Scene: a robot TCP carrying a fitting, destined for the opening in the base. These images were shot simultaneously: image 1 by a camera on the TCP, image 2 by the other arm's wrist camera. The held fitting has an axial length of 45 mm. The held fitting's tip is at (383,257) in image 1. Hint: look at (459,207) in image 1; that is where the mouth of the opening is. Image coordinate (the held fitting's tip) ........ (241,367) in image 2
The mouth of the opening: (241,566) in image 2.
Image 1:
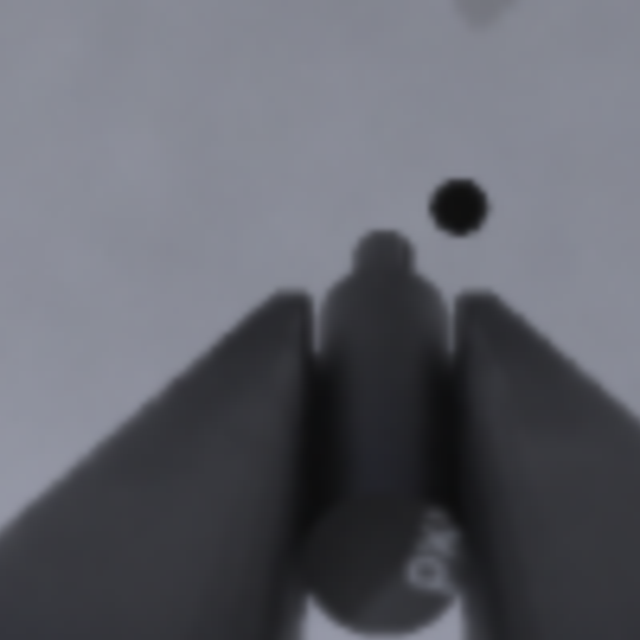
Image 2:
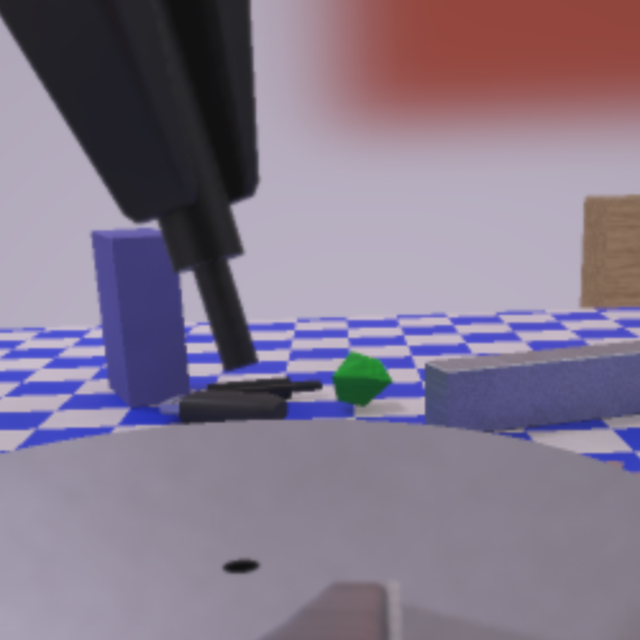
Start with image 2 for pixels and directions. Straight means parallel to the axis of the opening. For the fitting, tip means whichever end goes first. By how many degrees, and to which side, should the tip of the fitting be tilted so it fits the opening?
13° to the left

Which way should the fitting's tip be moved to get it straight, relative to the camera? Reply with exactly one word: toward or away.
away

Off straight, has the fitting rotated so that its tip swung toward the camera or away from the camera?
Toward the camera

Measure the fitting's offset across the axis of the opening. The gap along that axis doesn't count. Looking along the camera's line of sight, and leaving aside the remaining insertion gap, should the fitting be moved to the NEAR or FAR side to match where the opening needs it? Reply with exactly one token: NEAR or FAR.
NEAR

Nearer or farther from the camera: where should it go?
nearer

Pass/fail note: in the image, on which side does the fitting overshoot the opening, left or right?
Right

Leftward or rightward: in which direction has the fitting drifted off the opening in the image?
Rightward
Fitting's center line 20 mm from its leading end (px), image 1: (383,374)
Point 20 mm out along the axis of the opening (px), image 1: (461,225)
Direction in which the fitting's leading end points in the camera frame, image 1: [0.00, -0.38, 0.92]
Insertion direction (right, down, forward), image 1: [0.02, -0.11, 0.99]
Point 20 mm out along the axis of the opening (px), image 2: (228,405)
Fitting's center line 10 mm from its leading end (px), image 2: (216,284)
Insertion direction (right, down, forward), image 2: [0.03, 0.94, 0.35]
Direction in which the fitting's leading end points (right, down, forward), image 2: [0.28, 0.94, 0.21]
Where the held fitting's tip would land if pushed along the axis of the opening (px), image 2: (254,549)
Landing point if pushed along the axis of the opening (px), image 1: (390,232)
